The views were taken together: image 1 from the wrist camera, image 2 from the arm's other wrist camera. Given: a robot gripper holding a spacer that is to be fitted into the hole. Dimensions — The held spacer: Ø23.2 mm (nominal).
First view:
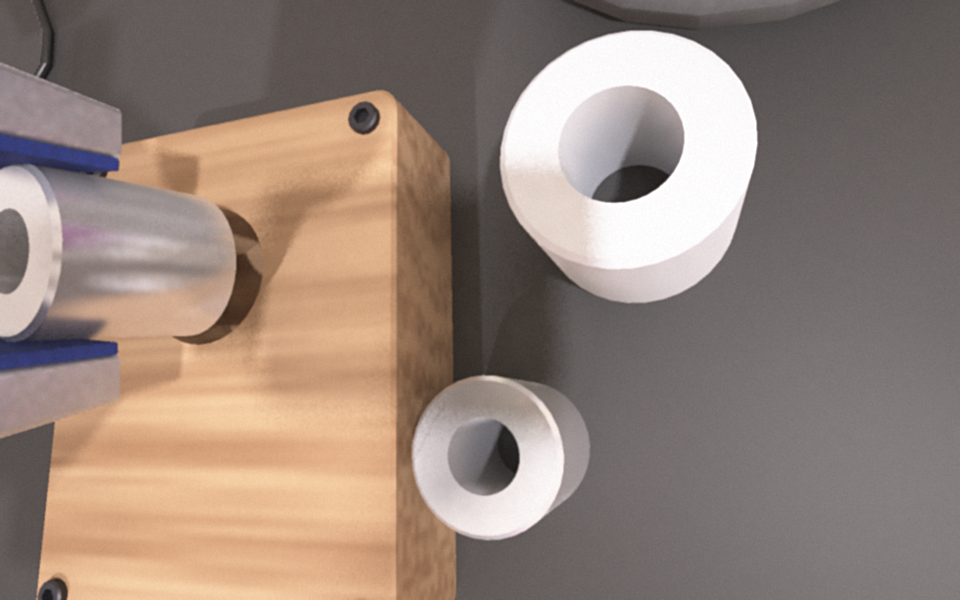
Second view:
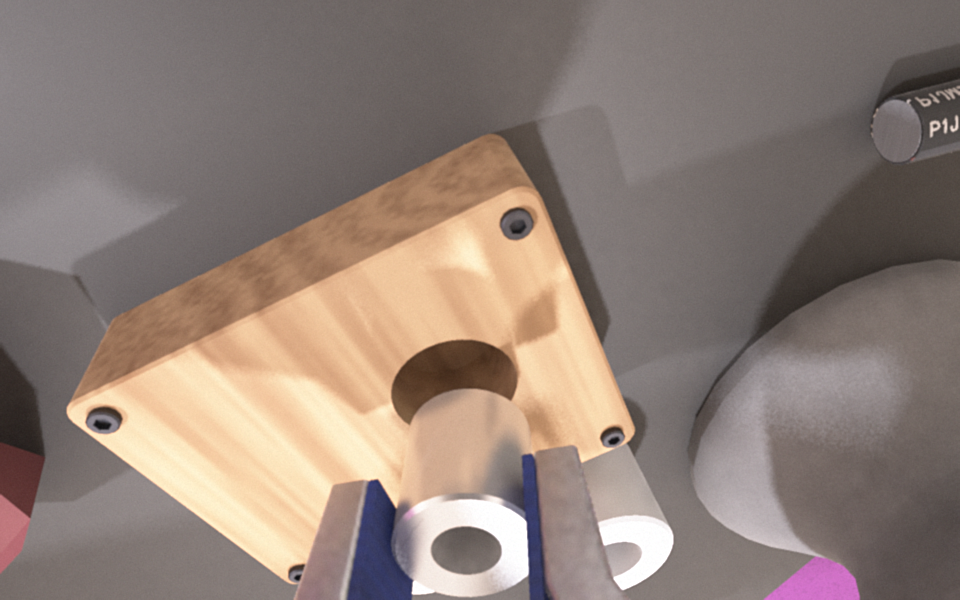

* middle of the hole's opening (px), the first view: (204, 275)
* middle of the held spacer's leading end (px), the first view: (188, 265)
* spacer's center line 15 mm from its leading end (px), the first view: (93, 258)
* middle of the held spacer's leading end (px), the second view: (469, 437)
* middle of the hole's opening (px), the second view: (455, 389)
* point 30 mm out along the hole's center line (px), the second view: (484, 520)
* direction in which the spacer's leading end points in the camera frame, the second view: [0.00, -0.48, 0.88]
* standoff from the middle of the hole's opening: 8.7 mm
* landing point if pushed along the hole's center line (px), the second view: (462, 405)
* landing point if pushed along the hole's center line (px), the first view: (225, 276)
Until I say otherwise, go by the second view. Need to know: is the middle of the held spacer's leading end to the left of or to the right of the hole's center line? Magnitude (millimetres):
0.6 mm right
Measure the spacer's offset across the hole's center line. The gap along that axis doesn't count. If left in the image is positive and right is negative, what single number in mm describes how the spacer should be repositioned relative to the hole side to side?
+0.6 mm
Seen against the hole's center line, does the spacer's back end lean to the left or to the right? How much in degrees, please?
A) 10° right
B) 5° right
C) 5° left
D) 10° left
D
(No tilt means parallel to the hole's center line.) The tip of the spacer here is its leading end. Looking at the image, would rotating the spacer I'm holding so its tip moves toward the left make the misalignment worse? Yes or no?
No
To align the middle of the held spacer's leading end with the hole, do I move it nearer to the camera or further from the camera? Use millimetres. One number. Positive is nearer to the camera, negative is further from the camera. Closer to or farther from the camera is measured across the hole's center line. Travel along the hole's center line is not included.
4.7
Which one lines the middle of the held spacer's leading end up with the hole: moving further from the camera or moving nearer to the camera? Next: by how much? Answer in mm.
4.7 mm nearer
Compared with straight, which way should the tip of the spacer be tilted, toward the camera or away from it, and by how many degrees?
Toward the camera, 8°
